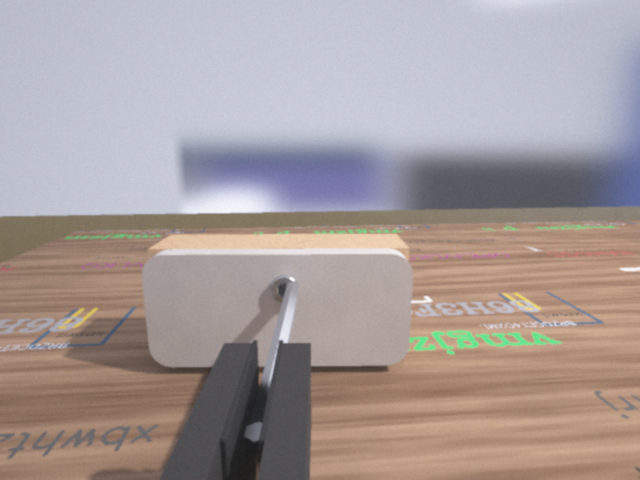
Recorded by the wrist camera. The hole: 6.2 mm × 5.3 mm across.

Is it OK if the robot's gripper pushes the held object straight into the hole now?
Not yet. Swing the held object's back end 5° toward the viewer, pivoting on its leading end. Move the held object 3 mm to the left and 2 mm away from the viewer. Then guide it straight in.
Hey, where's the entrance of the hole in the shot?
(284, 290)
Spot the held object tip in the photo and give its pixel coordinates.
(293, 286)
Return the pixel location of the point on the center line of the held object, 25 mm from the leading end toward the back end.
(286, 317)
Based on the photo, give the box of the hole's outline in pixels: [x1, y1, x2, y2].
[277, 283, 291, 297]
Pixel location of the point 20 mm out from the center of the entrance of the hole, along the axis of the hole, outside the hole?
(280, 310)
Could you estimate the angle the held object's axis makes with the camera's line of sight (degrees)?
25
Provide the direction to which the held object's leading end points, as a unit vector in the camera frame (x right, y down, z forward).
[0.03, -0.30, 0.95]
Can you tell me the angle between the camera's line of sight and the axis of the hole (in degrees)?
21
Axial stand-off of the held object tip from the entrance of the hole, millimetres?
0 mm
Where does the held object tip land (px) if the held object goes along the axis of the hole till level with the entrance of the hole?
(293, 286)
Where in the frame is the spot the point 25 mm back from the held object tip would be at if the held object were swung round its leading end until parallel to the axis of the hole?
(289, 312)
